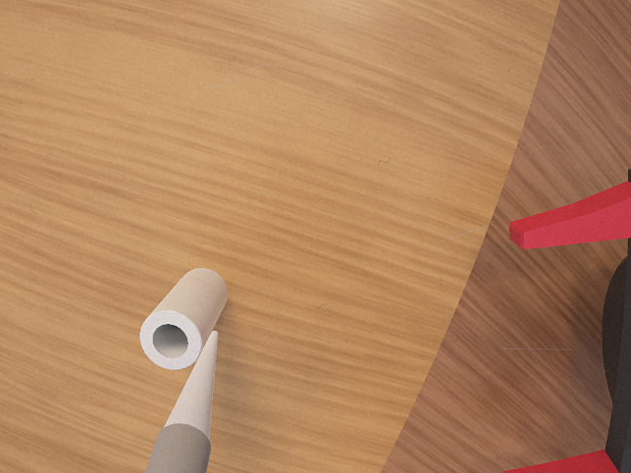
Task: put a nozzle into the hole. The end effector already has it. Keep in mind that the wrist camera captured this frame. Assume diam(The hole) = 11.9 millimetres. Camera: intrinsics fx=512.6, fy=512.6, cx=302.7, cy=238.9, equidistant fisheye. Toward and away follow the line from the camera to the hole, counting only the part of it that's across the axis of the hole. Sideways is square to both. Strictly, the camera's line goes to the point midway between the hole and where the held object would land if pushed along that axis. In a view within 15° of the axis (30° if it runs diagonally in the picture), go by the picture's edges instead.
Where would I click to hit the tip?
x=214, y=333
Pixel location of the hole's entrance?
x=170, y=341
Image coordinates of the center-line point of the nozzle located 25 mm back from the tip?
x=200, y=384
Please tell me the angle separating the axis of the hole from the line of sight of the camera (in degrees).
28
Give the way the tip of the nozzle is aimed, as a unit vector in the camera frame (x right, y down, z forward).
[0.00, -0.36, 0.93]
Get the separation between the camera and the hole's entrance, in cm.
16.5 cm
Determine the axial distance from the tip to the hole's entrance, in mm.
7
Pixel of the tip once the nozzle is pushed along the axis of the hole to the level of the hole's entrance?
x=218, y=325
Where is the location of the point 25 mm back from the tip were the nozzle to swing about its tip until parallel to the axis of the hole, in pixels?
x=196, y=371
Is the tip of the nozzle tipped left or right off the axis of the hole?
left
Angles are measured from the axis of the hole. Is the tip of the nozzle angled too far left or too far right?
Too far left
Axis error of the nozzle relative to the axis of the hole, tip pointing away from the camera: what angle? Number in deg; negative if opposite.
-7
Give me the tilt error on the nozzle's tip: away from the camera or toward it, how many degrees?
Toward the camera, 7°
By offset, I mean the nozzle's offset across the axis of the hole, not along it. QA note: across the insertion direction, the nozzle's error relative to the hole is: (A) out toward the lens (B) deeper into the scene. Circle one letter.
A
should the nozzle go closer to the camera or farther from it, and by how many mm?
farther from the camera, 13 mm
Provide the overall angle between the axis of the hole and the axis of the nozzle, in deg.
9
